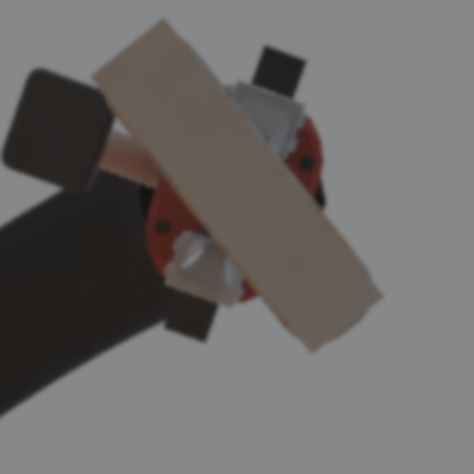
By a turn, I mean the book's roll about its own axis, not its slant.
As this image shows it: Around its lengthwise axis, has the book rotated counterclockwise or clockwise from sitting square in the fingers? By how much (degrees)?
Clockwise, 31.5°
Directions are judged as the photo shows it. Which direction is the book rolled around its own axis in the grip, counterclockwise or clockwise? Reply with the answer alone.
Clockwise
